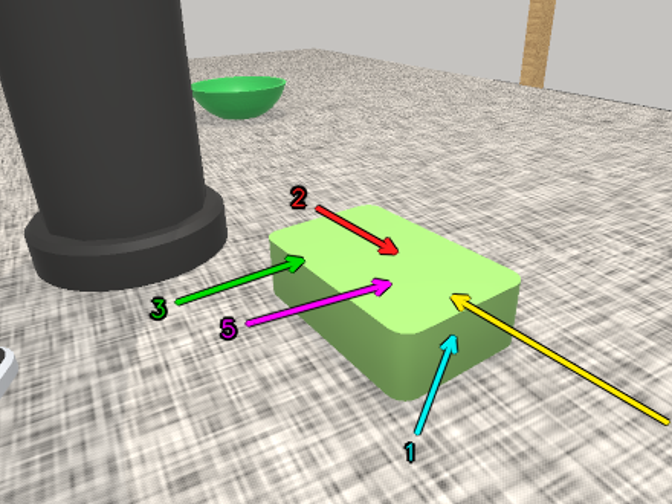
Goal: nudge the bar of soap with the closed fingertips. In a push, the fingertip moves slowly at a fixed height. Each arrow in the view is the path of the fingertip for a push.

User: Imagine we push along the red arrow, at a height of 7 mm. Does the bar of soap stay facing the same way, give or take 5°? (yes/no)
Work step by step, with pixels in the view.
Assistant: The push goes from [317, 208] to [394, 251].
In the view, it goes mostly right.
The center of mass is at [382, 283]. Projected to the push's height, it's at [382, 295].
The push's line passes above the center of mass.
Pushing right, above the center of mass, turns it clockwise.
Answer: no
